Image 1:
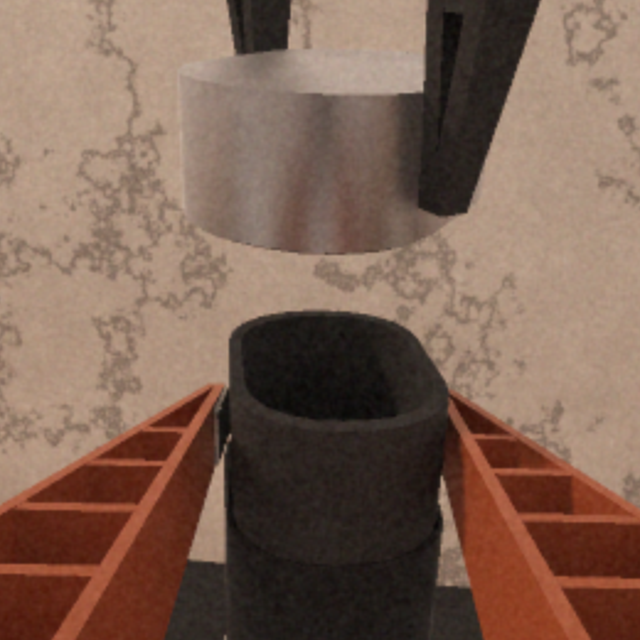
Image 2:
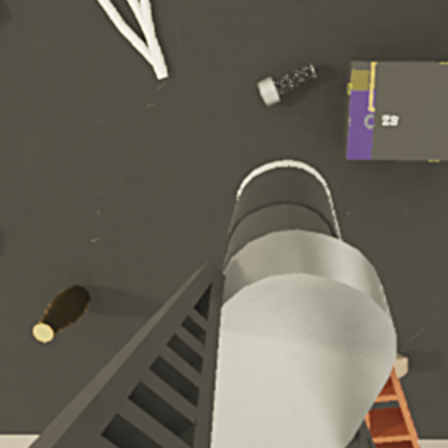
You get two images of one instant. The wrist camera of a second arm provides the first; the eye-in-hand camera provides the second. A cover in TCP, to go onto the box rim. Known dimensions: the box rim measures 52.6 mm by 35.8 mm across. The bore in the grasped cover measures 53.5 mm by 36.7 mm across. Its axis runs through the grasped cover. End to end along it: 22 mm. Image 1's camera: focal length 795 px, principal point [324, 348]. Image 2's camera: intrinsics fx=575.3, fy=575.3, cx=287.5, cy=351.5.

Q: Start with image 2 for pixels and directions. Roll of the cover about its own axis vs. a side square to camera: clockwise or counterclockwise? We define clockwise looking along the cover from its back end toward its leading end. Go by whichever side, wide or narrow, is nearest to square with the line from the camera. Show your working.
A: Across its leading end, its midline runs from [209, 310] to [359, 356]
Square to the camera, that would run from [207, 334] to [366, 333]
So it's rolled about 20° clockwise
So: Clockwise
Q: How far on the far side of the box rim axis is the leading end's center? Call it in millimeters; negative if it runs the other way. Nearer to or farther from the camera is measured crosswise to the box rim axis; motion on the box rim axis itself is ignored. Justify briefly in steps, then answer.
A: Image 2: leading end at [286, 334], box rim at [289, 311]
Image 1: leading end at [340, 199], box rim at [332, 360]
Let g be the gap along the axis, d the offset away from image 2's camera, and s the offset to the right in image 2
s ≈ -0.7 mm
In image 2 it looks 5.9 mm out along the axis: 0.46 g + 0.89 d = 5.9
In image 1 it looks 27.8 mm out along the axis: 0.92 g - 0.39 d - 0.05 s = 27.8
Solving: g = 27.1 mm, d = -7.4 mm
So: -7.4
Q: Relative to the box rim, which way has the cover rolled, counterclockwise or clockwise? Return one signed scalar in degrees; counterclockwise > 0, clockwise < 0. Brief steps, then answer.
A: Across its leading end, its midline runs from [209, 310] to [359, 356]
Matched to the box rim, that would run from [212, 352] to [365, 315]
So it's rolled about 36° clockwise
So: -36
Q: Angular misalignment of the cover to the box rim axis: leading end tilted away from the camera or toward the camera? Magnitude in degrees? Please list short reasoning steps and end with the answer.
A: If it were straight, the cover would be seen about 30° from end-on
It's seen about 34° from end-on
Its back end leans 34 - 30 = 4° away from the camera, so its leading end points toward the camera
So: Toward, 4°
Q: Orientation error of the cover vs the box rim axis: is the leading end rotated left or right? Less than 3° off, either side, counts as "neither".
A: neither
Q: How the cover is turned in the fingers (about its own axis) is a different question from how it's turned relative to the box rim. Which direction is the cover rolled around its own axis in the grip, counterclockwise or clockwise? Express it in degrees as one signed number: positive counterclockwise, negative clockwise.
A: 30
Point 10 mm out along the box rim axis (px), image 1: [334, 307]
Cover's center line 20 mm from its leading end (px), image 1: [346, 78]
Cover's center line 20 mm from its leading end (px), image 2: [287, 381]
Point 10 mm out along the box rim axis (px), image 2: [289, 327]
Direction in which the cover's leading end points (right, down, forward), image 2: [-0.01, -0.58, 0.81]
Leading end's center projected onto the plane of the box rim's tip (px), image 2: [287, 289]
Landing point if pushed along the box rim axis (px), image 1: [334, 344]
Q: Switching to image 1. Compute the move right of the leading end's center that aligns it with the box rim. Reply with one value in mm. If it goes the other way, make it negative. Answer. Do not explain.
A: -0.3
